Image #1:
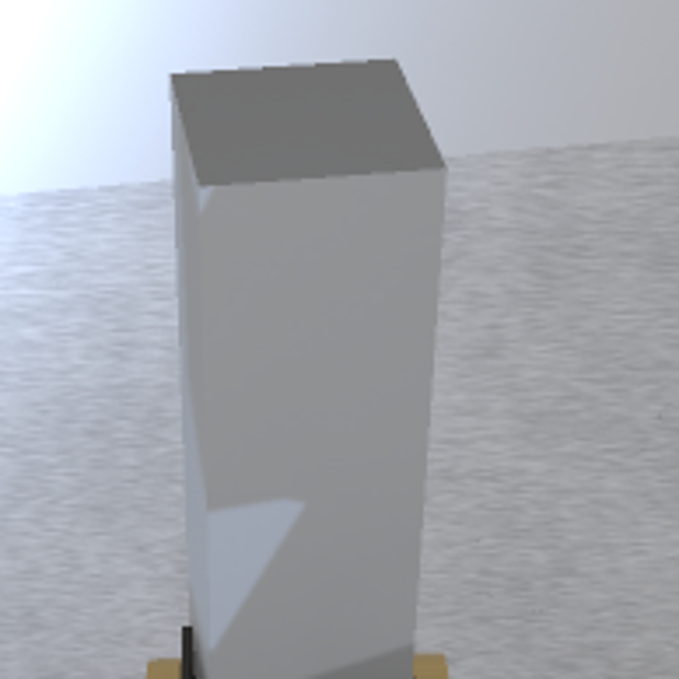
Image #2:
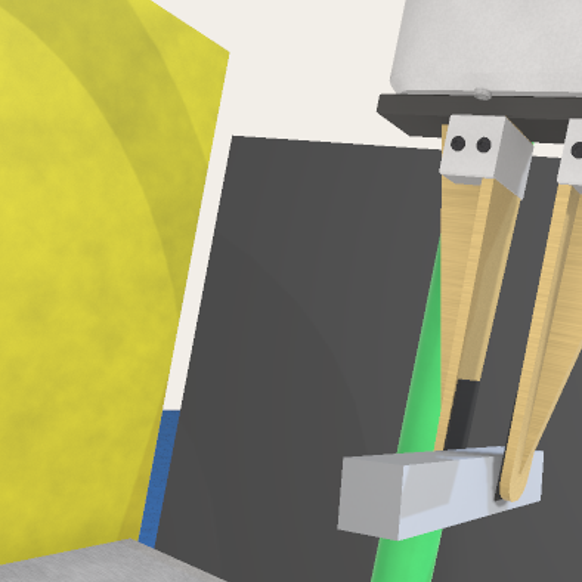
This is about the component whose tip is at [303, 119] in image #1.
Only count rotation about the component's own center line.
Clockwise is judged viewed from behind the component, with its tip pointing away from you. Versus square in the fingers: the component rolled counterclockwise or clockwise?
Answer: Clockwise
